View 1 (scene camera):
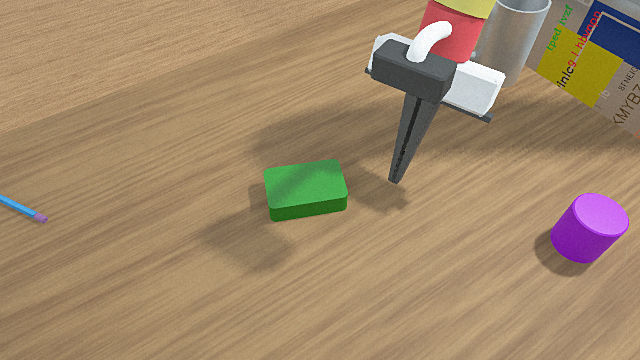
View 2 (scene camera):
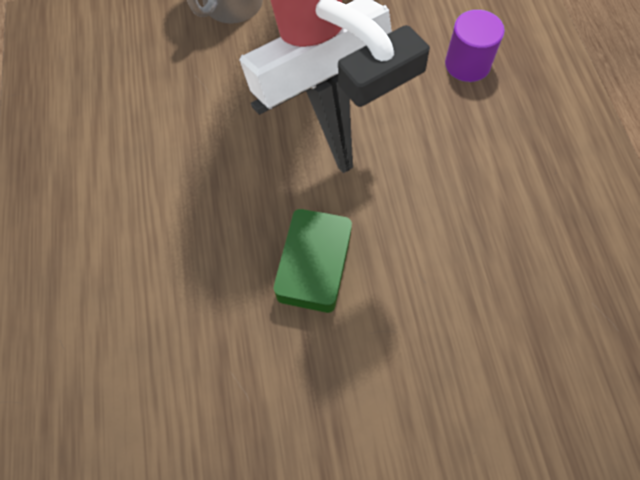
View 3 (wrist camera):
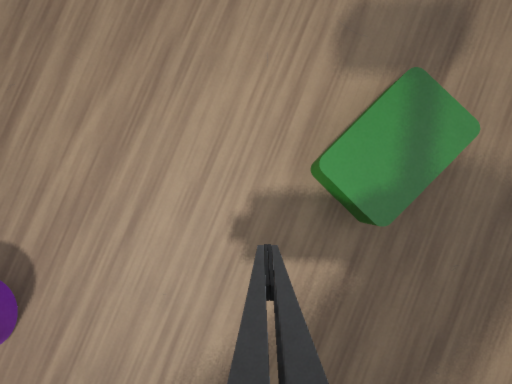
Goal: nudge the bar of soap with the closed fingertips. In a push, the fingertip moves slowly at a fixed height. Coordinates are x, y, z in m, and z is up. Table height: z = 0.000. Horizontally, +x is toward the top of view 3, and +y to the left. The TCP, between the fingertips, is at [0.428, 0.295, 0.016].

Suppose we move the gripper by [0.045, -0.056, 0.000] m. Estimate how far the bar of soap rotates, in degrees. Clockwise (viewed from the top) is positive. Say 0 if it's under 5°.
0

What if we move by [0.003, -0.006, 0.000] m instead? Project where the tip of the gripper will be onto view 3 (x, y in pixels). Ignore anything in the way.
[277, 245]

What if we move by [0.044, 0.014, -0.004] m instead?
[244, 179]

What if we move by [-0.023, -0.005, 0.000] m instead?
[276, 289]
